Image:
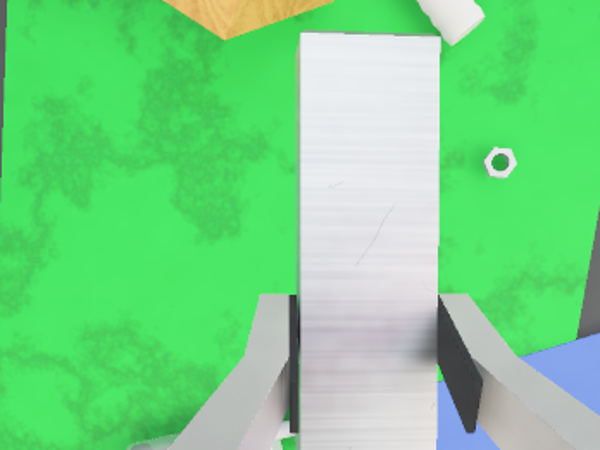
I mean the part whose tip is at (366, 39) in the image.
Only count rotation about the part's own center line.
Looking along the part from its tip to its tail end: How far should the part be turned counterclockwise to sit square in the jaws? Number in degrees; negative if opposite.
-5
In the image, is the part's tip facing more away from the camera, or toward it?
away
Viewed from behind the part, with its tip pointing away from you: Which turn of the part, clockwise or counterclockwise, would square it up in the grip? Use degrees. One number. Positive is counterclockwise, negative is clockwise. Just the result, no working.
5
